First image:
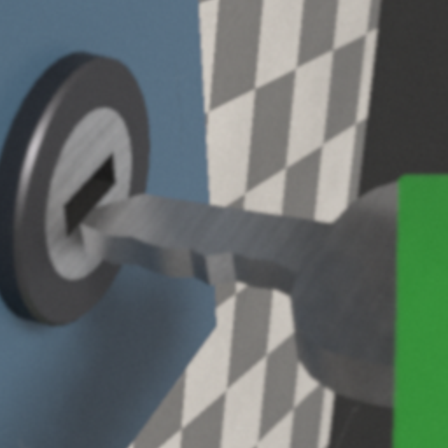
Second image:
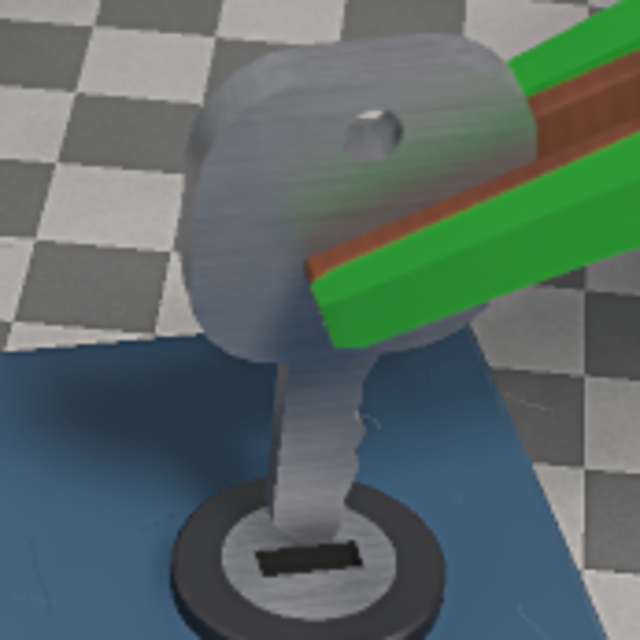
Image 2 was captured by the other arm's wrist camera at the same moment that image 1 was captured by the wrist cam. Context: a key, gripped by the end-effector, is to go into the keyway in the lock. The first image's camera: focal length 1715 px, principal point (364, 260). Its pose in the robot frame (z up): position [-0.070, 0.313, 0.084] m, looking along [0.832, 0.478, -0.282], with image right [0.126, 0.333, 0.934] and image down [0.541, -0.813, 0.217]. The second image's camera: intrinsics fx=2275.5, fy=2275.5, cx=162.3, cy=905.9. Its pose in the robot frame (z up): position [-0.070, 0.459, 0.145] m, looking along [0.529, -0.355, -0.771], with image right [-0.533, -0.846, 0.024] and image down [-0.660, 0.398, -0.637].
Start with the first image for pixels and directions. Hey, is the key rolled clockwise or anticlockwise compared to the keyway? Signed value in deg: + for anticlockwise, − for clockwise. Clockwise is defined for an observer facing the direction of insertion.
1
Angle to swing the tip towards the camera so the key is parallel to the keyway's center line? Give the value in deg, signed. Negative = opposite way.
3
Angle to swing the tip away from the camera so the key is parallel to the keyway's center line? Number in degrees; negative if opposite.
-3
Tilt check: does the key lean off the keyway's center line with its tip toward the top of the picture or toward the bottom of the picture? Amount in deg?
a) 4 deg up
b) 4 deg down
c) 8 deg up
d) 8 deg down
b
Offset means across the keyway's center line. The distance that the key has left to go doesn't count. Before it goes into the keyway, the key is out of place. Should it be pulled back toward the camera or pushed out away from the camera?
Pulled back
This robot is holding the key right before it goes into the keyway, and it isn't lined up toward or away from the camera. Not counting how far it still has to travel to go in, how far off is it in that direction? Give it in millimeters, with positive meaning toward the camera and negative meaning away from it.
-1.0 mm
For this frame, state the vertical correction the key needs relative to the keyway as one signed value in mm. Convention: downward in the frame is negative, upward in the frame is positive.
+2.7 mm
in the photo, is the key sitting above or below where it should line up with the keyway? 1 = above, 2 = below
2
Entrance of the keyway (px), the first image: (89, 194)
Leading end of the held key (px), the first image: (90, 229)
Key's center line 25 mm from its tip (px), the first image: (385, 277)
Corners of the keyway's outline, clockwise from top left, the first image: (112, 150), (115, 183), (66, 238), (62, 205)
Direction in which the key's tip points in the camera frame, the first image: [-0.93, -0.15, 0.33]
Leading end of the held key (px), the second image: (313, 532)
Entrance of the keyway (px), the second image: (309, 559)
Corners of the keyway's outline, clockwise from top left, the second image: (253, 551), (355, 540), (364, 567), (262, 578)
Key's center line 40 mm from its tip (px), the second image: (368, 98)
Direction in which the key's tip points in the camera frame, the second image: [-0.04, 0.57, 0.82]
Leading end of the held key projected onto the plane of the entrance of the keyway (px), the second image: (313, 535)
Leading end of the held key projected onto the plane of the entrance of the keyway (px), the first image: (87, 229)
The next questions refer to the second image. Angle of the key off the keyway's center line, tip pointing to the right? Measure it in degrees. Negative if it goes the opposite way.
-1
